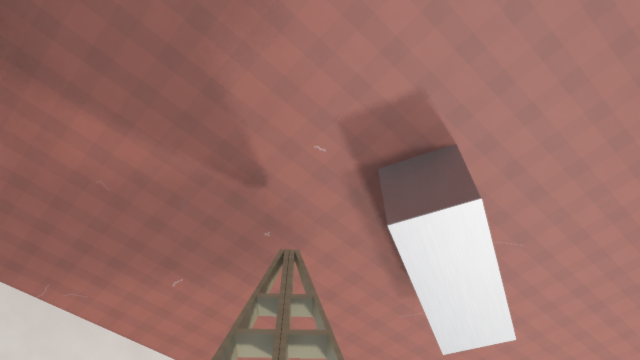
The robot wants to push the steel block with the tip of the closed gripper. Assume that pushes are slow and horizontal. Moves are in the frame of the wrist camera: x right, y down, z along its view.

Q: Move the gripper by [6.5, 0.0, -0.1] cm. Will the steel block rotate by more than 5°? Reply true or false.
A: true
